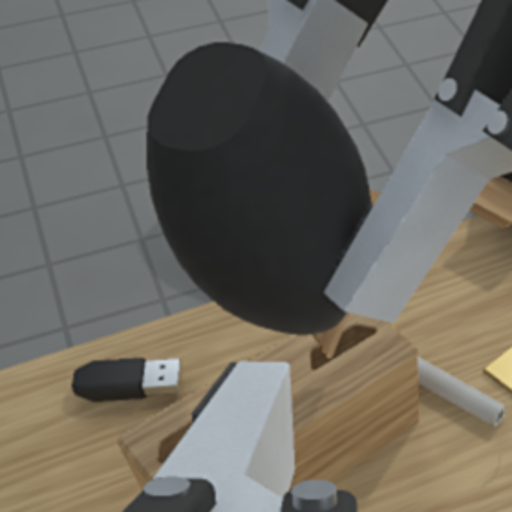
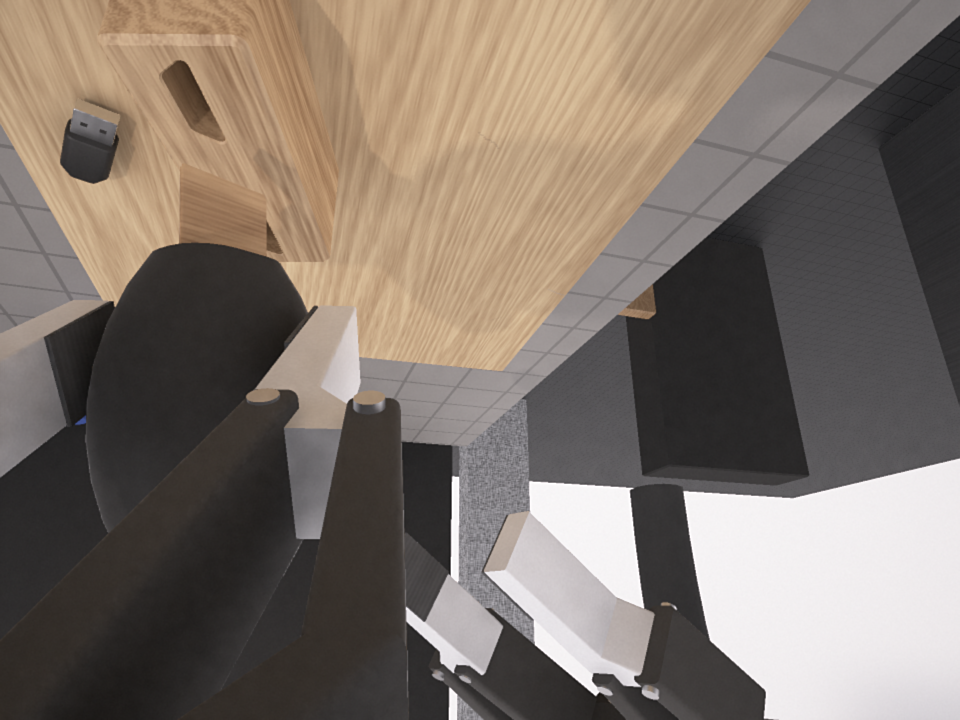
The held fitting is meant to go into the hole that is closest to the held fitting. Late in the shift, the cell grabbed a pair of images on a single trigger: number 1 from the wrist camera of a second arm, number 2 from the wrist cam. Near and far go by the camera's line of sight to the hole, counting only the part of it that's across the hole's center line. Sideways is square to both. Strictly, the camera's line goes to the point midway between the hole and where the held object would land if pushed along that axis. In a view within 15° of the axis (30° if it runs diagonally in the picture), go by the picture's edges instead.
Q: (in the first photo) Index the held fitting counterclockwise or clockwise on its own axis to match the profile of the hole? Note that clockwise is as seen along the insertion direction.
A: clockwise

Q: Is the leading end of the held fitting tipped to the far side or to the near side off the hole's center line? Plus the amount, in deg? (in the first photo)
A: far side, 10.8°

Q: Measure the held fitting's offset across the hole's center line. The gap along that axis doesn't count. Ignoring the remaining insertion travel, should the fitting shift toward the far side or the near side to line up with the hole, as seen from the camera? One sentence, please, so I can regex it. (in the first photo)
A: It should shift toward the far side.

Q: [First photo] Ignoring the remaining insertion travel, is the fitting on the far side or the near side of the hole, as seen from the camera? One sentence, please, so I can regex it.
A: It is on the near side.

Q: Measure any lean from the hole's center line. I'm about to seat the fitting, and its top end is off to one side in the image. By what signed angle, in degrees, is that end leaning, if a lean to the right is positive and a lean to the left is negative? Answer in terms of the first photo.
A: -12.2°

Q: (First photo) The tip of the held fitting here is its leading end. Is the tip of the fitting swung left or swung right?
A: It's swung right.
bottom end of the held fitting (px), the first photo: (336, 323)
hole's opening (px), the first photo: (339, 343)
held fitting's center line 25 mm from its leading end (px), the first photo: (309, 276)
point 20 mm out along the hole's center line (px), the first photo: (333, 298)
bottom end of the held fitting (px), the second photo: (219, 182)
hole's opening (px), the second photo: (191, 105)
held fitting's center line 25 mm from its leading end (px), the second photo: (218, 288)
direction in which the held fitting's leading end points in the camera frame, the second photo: [-0.05, -0.99, 0.12]
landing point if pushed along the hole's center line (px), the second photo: (231, 120)
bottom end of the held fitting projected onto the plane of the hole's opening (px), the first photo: (342, 364)
